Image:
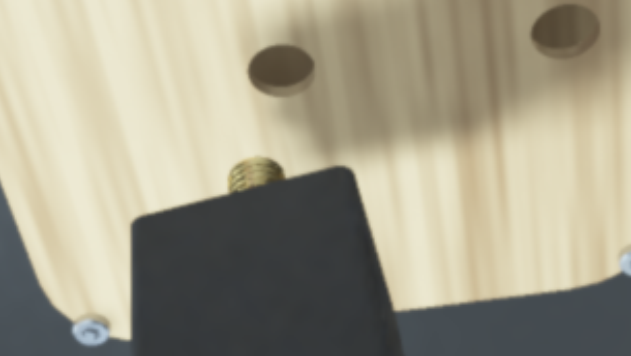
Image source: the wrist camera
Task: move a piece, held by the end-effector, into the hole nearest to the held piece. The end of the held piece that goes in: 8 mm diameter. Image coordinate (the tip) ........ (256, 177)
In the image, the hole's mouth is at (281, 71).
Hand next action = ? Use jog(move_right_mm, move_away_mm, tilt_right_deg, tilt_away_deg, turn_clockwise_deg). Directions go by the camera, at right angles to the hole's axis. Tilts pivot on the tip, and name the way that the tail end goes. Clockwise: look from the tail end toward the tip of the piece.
jog(3.7, -9.7, -4, 2, 0)
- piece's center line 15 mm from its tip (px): (265, 258)
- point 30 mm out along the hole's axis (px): (287, 234)
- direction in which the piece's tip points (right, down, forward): [-0.10, -0.53, 0.84]
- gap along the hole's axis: 10 mm
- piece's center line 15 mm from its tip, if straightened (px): (256, 262)
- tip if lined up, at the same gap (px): (283, 122)
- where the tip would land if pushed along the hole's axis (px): (255, 125)
